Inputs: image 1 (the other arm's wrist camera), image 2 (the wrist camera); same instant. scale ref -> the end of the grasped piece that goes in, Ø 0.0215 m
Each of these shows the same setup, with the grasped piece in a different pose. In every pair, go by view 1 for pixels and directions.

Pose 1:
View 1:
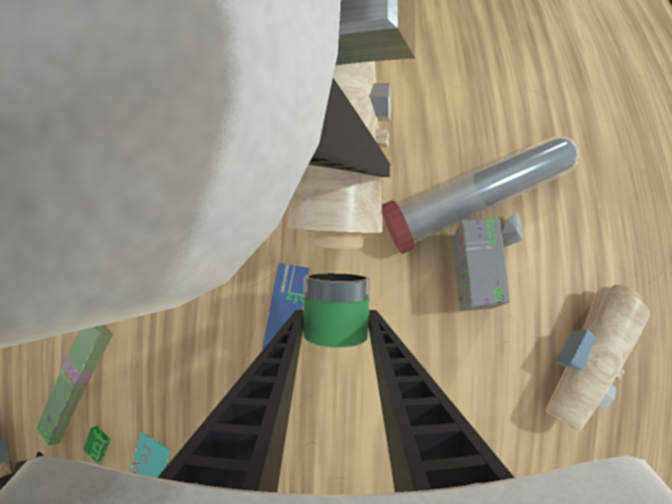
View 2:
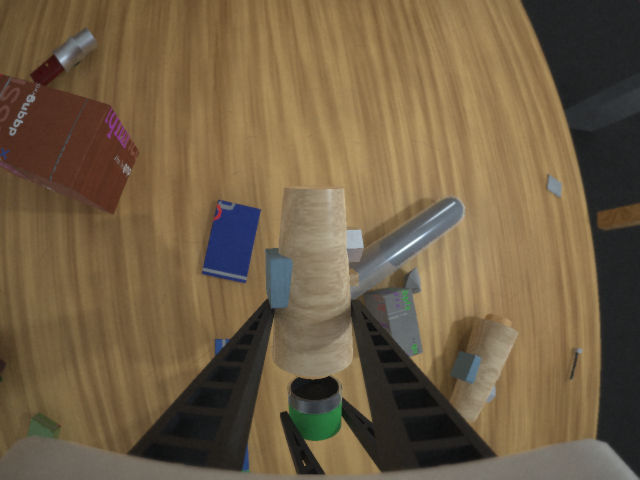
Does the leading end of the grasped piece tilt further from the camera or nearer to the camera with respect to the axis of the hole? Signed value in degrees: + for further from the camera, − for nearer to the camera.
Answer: 1
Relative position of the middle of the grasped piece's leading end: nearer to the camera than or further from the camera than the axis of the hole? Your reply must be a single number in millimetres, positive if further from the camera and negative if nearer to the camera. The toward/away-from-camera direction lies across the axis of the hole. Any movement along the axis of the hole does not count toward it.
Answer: -1.5
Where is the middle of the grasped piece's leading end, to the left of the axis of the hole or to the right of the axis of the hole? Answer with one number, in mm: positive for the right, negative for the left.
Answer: -1.5
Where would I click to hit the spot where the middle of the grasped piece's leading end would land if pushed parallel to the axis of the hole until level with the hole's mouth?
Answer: (333, 277)
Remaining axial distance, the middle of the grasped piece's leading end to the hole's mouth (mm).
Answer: 11.8 mm

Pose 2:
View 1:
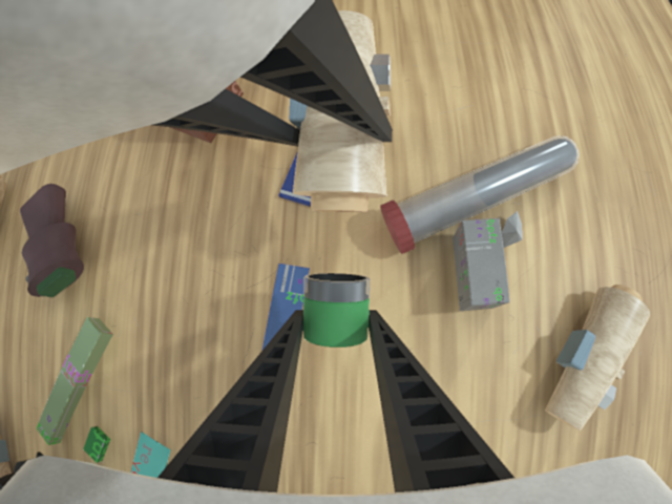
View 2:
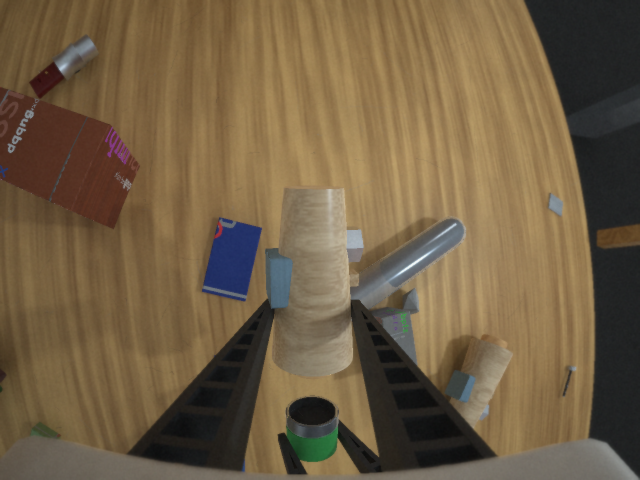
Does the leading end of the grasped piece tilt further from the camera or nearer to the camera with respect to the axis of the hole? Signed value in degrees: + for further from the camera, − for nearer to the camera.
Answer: 0
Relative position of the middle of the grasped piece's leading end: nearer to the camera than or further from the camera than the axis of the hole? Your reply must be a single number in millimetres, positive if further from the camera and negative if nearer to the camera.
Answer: 0.1
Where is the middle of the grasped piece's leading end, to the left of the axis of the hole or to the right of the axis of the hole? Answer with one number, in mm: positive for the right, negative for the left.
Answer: 0.1
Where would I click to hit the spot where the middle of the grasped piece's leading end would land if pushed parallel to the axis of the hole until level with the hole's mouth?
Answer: (337, 277)
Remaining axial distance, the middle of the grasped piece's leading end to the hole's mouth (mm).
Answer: 24.8 mm
